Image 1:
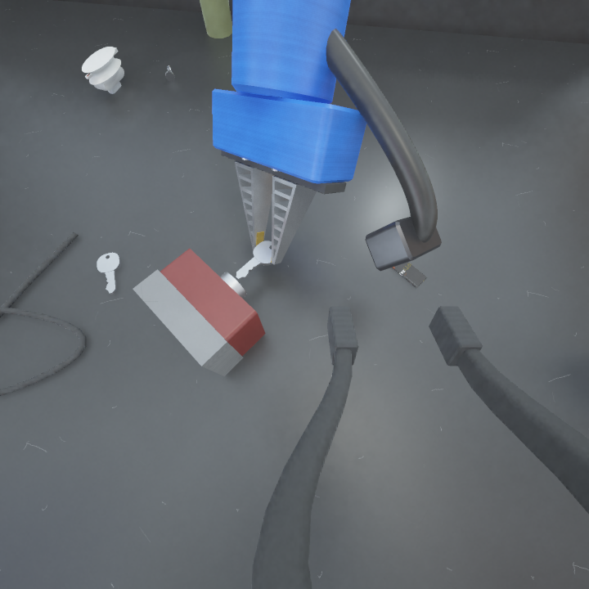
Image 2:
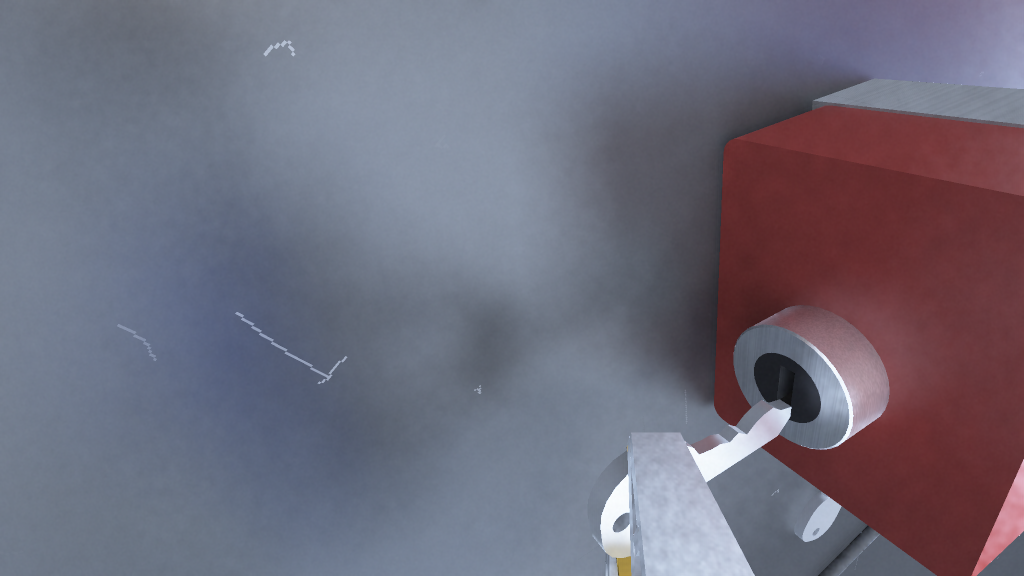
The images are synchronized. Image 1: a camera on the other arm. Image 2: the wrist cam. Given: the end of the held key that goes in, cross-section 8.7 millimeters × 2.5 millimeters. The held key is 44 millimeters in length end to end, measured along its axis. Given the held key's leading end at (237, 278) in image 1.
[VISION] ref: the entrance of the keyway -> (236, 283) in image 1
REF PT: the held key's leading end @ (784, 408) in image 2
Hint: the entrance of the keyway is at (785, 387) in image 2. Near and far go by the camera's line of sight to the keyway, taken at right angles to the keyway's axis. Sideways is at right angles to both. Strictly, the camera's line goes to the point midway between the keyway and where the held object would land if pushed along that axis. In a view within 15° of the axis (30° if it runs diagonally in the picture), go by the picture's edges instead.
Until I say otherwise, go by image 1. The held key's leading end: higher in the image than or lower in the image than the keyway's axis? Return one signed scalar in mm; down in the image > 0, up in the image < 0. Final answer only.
-3
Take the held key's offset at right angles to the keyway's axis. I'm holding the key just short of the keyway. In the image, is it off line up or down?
up
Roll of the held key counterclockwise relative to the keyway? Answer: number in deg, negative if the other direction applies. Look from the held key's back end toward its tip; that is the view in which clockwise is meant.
0
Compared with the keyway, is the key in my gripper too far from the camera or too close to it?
It's too close to the camera.
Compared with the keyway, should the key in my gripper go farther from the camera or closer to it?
It should go farther from the camera.
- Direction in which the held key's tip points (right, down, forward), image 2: [0.87, -0.36, 0.34]
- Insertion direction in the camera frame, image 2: [0.87, -0.36, 0.34]
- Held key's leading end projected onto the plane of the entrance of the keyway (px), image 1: (234, 280)
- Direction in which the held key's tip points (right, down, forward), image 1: [-0.69, 0.67, -0.27]
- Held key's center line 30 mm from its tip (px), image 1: (263, 255)
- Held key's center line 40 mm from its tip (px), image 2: (615, 514)
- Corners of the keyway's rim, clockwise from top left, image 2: (780, 365), (795, 373), (790, 409), (776, 401)
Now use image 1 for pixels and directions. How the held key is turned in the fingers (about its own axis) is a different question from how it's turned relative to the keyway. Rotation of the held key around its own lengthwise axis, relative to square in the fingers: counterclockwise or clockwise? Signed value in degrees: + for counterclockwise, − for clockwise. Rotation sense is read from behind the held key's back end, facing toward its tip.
+18
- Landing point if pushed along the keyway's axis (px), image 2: (796, 401)
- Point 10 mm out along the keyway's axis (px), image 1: (245, 275)
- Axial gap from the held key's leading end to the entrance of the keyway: 3 mm
